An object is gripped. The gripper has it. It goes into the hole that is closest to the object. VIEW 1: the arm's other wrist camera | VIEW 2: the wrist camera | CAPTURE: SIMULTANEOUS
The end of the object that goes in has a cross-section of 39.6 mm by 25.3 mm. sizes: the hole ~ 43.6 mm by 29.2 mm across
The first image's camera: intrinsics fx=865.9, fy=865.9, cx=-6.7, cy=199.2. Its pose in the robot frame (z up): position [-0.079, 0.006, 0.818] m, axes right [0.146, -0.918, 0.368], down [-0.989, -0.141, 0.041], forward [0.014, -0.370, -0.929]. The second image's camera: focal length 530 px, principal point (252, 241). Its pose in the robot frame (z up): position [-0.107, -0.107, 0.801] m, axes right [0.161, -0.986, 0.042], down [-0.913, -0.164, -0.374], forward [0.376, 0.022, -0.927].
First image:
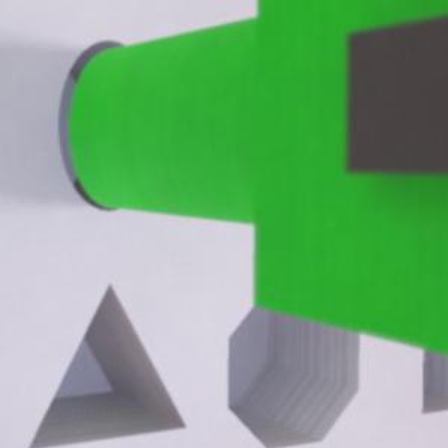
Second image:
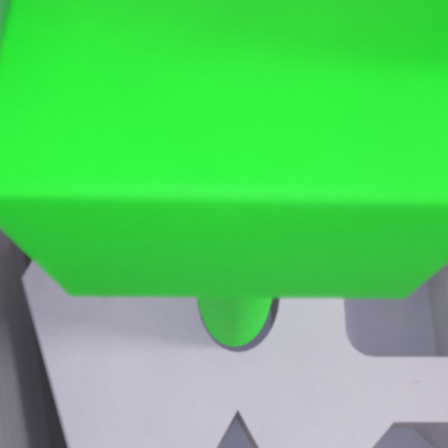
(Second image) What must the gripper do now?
Shift the object 1.4 mm right. Then slide it straight in.
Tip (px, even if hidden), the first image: (111, 129)
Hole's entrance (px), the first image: (109, 126)
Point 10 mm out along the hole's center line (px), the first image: (129, 124)
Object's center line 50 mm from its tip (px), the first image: (237, 122)
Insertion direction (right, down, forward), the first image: [-0.37, -0.04, 0.93]
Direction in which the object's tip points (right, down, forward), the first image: [-0.37, -0.05, 0.93]
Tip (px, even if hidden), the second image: (234, 289)
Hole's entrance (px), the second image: (238, 289)
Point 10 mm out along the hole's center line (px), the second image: (239, 281)
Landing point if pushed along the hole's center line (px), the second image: (234, 292)
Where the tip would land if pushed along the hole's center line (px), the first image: (104, 129)
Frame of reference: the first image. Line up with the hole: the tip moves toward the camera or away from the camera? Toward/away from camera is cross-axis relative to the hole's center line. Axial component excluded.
Away
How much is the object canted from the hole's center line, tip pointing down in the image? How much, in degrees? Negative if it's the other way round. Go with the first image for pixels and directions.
-1
